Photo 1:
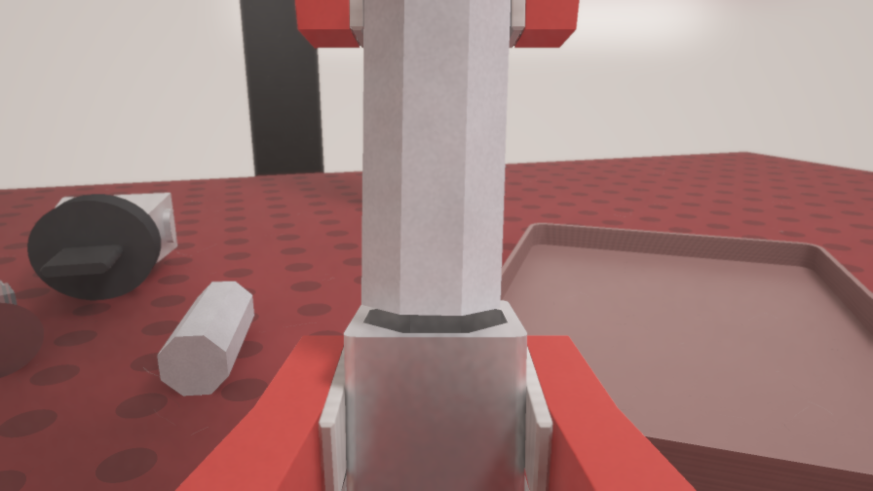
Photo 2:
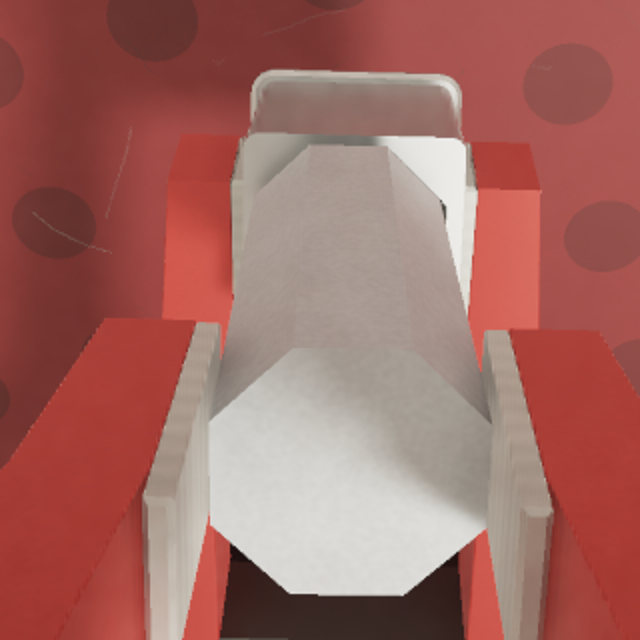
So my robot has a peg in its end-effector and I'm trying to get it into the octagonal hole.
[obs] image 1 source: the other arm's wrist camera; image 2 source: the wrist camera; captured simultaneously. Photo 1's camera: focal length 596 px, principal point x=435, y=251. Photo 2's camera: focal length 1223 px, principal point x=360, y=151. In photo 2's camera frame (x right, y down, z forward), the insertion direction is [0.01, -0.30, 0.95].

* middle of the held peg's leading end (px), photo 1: x=431, y=300
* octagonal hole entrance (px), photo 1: x=435, y=316
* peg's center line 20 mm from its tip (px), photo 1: x=433, y=188
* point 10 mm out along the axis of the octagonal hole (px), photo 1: x=435, y=259
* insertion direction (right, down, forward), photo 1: [0.00, 0.99, 0.11]
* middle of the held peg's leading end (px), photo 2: x=346, y=233
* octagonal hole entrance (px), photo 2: x=352, y=239
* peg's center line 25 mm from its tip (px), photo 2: x=347, y=315
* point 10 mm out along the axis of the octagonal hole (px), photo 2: x=351, y=269
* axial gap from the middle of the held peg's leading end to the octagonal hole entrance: 2.4 mm
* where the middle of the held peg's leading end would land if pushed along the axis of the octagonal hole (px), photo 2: x=346, y=226
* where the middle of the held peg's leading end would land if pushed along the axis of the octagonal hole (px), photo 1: x=431, y=313
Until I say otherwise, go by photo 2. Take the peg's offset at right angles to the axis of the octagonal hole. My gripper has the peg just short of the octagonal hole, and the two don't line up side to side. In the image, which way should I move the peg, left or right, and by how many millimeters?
Right, 0.8 mm
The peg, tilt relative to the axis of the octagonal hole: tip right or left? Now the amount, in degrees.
1° left
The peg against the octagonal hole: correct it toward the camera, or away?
away
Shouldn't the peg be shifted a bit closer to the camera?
No
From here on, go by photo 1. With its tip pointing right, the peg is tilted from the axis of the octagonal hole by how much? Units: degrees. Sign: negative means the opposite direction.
-1
